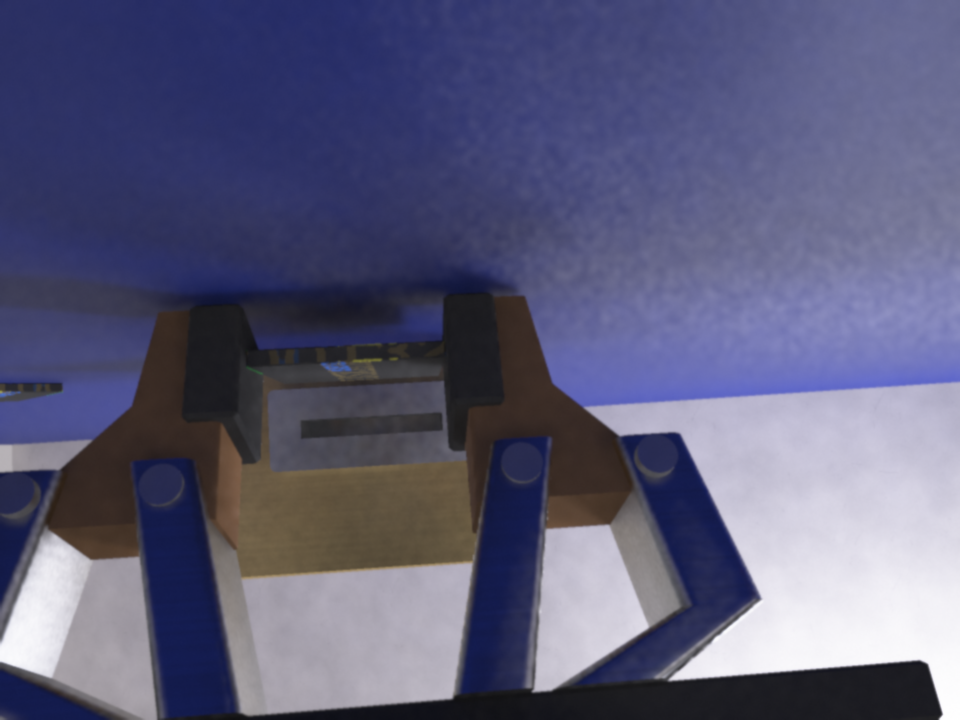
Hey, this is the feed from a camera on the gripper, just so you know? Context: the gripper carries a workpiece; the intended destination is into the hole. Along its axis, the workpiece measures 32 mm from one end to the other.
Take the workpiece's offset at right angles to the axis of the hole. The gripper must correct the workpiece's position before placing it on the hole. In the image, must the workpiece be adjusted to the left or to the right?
To the right

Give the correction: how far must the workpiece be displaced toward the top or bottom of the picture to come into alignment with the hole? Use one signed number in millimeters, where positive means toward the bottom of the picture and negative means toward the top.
+7.9 mm

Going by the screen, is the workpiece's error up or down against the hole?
The error is up on the screen.
